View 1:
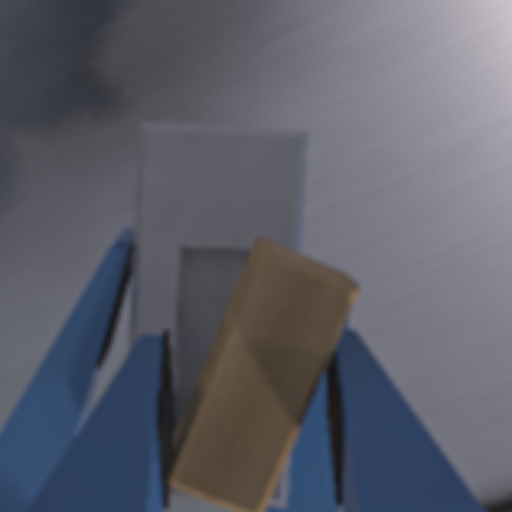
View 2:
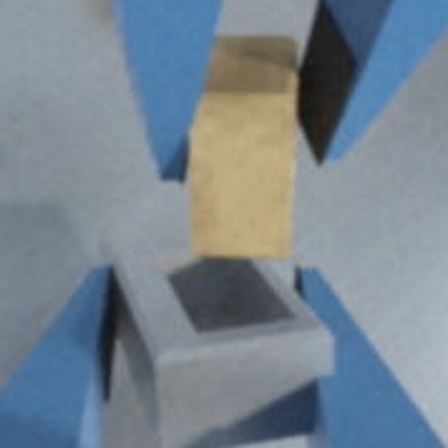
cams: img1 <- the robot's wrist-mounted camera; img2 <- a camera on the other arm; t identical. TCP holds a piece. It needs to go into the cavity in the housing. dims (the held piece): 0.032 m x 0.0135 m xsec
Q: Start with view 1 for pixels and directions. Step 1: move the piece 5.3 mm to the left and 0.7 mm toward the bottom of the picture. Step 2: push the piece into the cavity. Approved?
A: No. Tilt the piece's tail end 5.8 degrees toward the top of the picture, pivoting on its leading end. Turn it 19.5 degrees anticlockwise, as seen from its tail end. Then make that move, and push it straight in.
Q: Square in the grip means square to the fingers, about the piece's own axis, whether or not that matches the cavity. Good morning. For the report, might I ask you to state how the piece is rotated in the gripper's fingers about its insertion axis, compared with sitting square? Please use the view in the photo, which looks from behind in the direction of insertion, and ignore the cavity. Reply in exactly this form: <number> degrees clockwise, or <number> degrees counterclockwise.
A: 24.0 degrees clockwise
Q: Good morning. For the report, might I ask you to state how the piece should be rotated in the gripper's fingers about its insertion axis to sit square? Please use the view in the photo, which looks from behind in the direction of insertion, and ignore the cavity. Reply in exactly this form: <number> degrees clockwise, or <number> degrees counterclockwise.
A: 24.0 degrees counterclockwise
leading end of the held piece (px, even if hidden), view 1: (257, 358)
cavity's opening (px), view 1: (222, 359)
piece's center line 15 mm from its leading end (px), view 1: (259, 376)
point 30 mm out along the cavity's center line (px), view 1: (214, 371)
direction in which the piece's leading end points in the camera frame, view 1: [-0.02, -0.15, 0.99]
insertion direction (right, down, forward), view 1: [0.00, -0.05, 1.00]
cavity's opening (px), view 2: (218, 283)
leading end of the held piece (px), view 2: (247, 213)
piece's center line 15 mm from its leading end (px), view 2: (248, 119)
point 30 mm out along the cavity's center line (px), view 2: (209, 89)
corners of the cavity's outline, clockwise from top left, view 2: (152, 253), (236, 242), (297, 318), (196, 333)
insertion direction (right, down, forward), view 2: [0.05, 0.92, 0.40]
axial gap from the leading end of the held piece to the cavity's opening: 10.3 mm
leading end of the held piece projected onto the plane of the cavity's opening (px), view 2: (249, 276)
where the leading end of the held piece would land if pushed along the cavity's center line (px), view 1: (258, 354)
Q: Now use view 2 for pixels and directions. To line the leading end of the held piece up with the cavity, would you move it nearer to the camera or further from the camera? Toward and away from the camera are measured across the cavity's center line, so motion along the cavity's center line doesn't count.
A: nearer
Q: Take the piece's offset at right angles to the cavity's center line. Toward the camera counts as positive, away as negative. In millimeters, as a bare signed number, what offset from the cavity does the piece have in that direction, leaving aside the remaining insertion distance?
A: -2.2
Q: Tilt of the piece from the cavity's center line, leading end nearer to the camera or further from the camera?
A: further
